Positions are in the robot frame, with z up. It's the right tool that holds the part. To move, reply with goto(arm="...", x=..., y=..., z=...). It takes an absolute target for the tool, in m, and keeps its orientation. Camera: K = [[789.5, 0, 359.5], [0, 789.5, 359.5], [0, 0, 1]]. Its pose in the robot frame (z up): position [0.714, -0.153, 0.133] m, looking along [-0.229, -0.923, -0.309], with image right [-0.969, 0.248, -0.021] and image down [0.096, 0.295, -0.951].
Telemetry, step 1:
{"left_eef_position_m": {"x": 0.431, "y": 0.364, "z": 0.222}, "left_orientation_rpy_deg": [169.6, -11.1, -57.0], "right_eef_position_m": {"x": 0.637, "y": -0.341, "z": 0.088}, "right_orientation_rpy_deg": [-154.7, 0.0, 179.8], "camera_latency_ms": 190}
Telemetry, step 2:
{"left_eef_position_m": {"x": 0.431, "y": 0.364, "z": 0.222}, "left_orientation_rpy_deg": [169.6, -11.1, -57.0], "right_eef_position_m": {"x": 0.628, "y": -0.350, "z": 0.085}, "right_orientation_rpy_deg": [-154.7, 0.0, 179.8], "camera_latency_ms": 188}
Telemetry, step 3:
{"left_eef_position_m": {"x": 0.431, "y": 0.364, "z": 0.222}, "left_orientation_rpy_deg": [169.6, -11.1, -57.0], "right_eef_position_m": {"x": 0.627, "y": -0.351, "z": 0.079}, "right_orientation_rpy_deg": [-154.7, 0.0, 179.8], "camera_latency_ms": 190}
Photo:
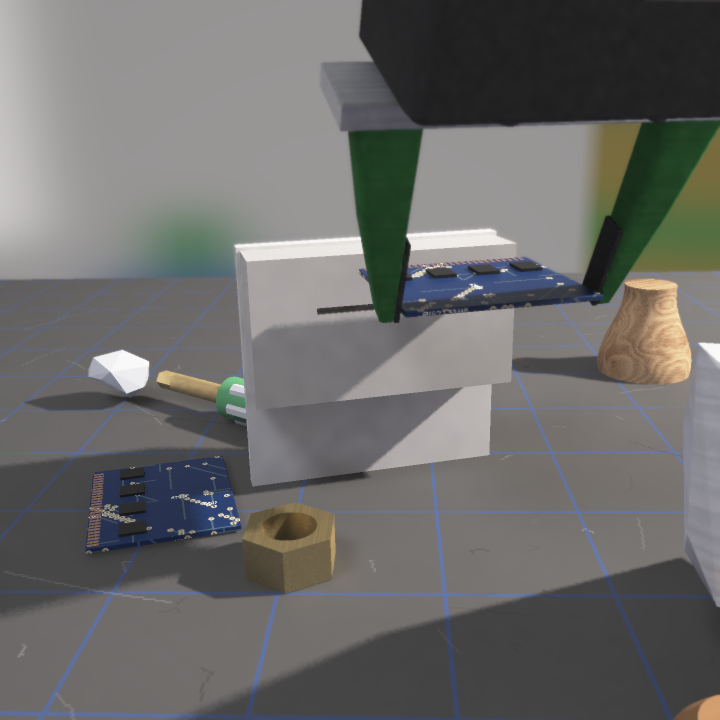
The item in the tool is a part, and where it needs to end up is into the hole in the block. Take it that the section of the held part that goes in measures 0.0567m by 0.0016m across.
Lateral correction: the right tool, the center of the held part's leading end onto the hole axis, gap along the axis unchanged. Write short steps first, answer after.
Now at {"x": 0.627, "y": -0.351, "z": 0.079}
Move by {"x": 0.012, "y": 0.000, "z": -0.014}
x: 0.627 + 0.012 = 0.639
y: -0.351 + 0.000 = -0.351
z: 0.079 - 0.014 = 0.065
Answer: goto(arm="right", x=0.639, y=-0.351, z=0.065)
